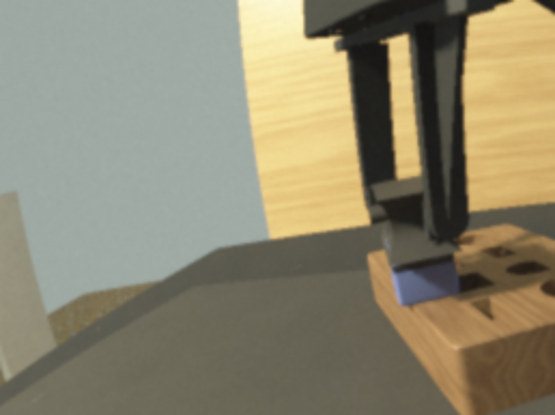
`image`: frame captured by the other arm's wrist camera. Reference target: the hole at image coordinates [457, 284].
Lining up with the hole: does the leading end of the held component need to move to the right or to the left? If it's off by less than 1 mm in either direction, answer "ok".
Right
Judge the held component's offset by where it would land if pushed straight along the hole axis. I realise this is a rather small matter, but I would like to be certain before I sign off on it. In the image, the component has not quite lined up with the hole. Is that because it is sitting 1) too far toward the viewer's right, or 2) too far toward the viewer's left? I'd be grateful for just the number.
2
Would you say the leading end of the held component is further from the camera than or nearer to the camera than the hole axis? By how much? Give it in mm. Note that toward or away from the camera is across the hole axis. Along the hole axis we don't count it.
Can't tell exactly from this view: probably between 9 mm nearer and 5 mm further. I'd look again from closer, or from another side.
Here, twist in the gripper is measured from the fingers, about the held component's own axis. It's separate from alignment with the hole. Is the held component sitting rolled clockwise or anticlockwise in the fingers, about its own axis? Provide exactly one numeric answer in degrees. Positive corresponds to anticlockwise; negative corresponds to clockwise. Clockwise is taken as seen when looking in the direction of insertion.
-20
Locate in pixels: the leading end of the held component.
(426, 292)
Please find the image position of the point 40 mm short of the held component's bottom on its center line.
(409, 197)
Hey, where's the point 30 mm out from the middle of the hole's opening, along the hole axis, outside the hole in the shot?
(447, 215)
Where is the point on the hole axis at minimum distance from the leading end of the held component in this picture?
(457, 283)
